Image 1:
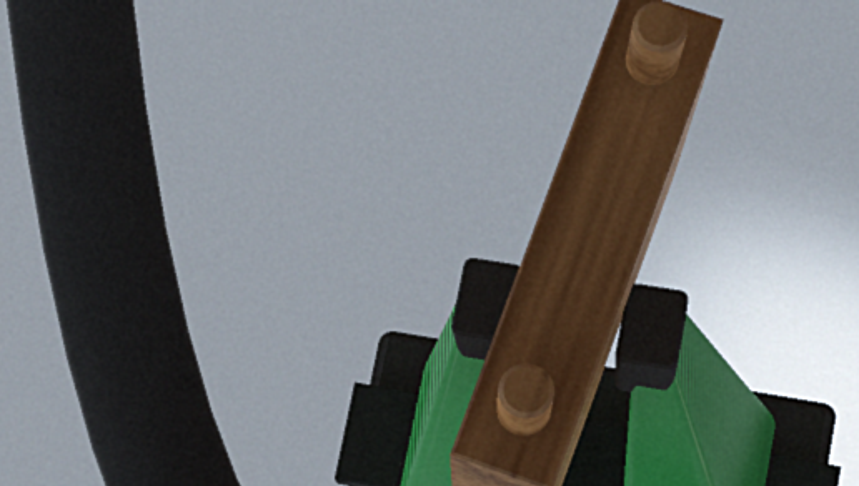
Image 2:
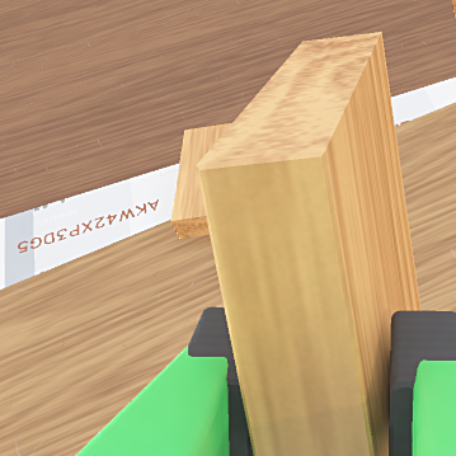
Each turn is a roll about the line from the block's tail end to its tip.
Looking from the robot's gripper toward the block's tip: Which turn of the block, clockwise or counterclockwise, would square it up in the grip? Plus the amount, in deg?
Clockwise, 9°
